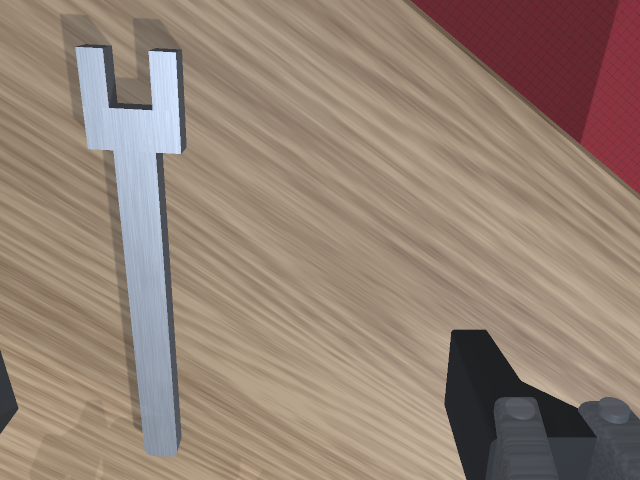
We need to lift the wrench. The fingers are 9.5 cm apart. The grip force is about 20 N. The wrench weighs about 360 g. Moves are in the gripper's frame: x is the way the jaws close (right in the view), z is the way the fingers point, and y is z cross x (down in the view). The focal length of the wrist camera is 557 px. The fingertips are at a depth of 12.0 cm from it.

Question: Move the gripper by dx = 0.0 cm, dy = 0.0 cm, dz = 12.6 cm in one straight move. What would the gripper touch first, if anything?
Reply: Nothing

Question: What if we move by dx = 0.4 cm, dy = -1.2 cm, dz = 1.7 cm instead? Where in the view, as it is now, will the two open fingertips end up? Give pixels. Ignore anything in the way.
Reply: [51, 287] and [455, 282]

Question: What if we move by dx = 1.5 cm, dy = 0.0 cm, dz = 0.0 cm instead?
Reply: [75, 372] and [516, 368]
